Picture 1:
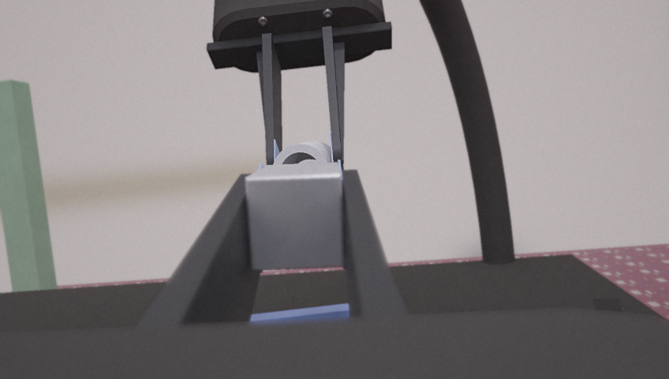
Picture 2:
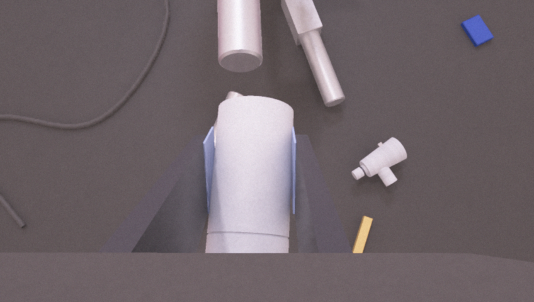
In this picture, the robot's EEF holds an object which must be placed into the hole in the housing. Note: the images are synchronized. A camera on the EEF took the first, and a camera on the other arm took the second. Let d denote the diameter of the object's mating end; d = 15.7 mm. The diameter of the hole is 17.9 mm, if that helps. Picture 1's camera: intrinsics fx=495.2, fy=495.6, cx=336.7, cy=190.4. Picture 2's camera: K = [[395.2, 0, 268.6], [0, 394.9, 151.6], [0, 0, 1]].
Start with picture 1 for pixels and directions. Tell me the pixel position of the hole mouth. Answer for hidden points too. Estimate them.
(300, 172)
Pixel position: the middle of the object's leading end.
(310, 178)
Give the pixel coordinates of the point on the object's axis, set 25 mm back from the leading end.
(308, 185)
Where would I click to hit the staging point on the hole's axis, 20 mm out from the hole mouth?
(293, 177)
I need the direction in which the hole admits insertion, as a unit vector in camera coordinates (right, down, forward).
[0.08, -0.12, 0.99]
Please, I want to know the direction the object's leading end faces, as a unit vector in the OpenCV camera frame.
[-0.02, -0.12, 0.99]
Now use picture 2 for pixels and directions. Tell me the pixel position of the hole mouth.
(256, 111)
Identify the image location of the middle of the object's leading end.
(240, 62)
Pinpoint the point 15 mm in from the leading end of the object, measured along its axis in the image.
(239, 26)
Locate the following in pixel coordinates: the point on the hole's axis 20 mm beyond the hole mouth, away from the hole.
(259, 58)
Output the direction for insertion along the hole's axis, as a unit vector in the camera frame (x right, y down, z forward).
[-0.05, 0.96, -0.27]
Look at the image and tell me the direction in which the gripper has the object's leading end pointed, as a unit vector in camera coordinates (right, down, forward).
[0.05, 0.96, -0.28]
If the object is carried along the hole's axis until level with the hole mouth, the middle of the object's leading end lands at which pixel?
(236, 112)
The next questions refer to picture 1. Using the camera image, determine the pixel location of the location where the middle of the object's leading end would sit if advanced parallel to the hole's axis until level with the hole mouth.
(316, 174)
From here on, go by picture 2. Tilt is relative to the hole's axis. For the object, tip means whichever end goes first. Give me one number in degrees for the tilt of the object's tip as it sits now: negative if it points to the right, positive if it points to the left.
-6°
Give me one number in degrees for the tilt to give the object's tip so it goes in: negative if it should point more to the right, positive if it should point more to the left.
+6°
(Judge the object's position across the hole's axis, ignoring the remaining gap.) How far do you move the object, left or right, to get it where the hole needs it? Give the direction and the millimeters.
7 mm right
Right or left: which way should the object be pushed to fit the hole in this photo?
It should be pushed to the right.
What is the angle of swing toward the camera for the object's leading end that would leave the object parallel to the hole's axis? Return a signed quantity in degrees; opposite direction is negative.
-1
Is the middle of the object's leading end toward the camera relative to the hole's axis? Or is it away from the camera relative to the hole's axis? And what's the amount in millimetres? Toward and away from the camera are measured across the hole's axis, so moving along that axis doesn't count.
away, 2 mm
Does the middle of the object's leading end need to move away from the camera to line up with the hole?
no
